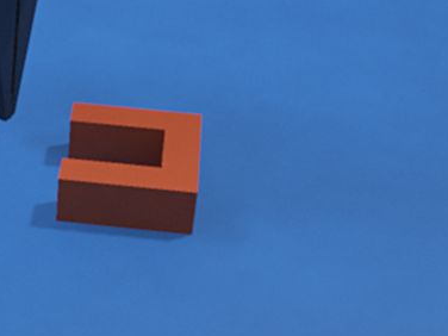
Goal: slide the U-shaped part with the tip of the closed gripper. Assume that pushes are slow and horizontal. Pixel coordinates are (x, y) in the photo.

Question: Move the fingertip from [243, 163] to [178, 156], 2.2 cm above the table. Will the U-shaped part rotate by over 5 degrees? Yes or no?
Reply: No
